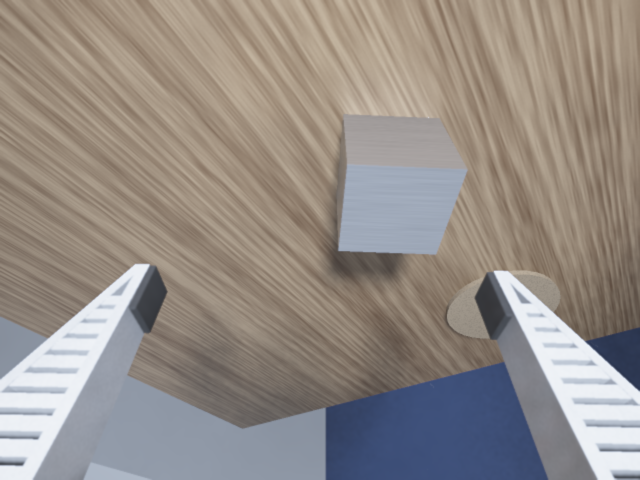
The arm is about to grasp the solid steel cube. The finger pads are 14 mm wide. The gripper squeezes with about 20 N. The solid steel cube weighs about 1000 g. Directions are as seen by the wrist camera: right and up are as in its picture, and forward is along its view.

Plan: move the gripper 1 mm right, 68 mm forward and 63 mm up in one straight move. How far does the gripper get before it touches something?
About 54 mm

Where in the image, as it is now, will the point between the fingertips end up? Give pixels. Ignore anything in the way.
(323, 148)

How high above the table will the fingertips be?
12 mm
